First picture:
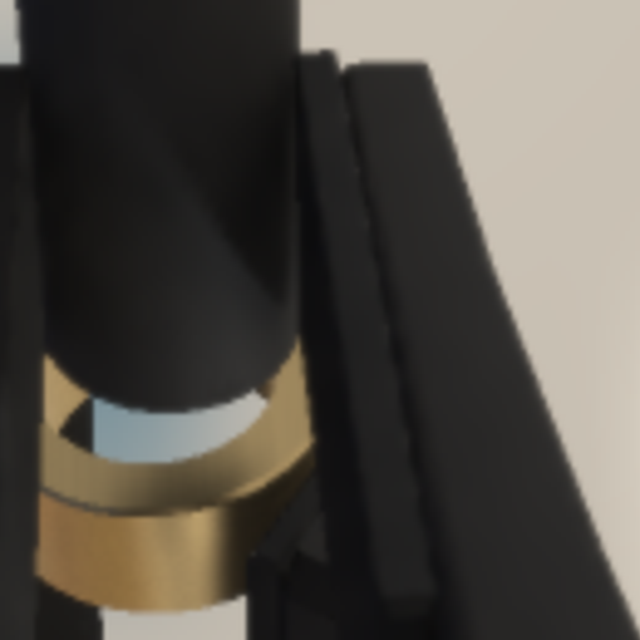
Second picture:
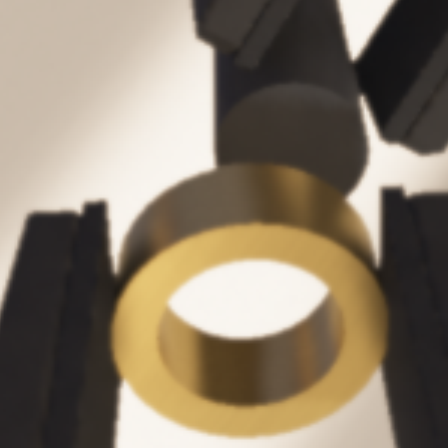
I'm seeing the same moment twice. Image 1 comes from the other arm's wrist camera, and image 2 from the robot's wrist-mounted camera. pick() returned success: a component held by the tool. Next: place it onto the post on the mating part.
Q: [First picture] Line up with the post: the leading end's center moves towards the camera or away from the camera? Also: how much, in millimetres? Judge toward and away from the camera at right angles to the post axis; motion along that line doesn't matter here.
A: Towards, 7 mm

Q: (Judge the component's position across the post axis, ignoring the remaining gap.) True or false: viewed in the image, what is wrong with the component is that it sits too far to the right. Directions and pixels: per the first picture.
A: False
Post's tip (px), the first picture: (171, 316)
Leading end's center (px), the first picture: (156, 363)
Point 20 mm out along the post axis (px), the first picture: (182, 578)
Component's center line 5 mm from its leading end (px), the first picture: (163, 423)
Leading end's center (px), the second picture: (246, 268)
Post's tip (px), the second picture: (291, 153)
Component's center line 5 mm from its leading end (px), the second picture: (249, 308)
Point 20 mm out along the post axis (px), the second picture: (307, 290)
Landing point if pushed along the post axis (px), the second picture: (243, 204)
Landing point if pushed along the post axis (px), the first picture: (149, 234)

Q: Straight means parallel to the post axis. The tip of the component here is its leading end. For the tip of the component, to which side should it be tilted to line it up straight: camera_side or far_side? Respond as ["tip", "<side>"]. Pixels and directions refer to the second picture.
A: ["tip", "far_side"]
